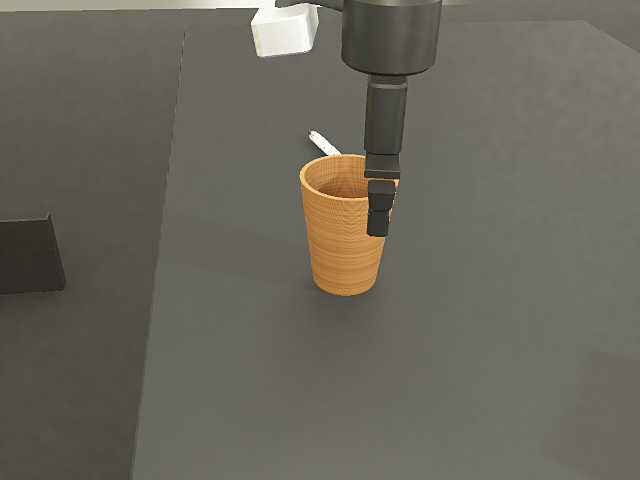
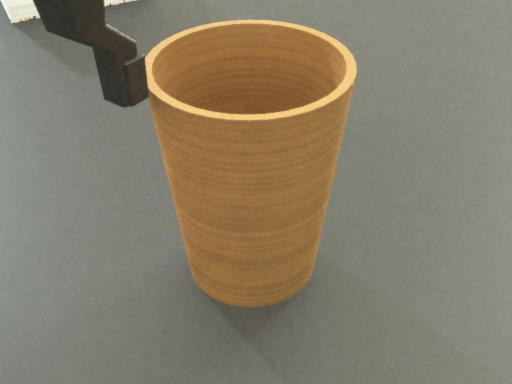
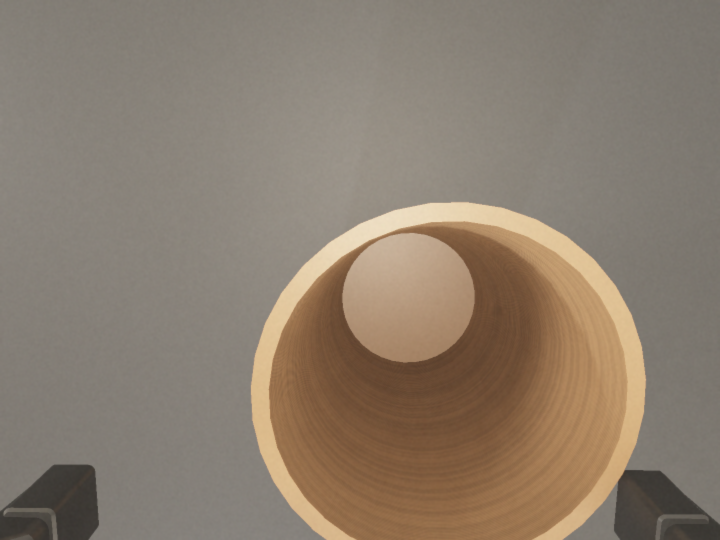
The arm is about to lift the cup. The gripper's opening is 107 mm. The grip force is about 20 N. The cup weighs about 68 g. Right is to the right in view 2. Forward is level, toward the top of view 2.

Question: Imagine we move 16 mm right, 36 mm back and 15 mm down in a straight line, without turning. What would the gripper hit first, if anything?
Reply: Nothing
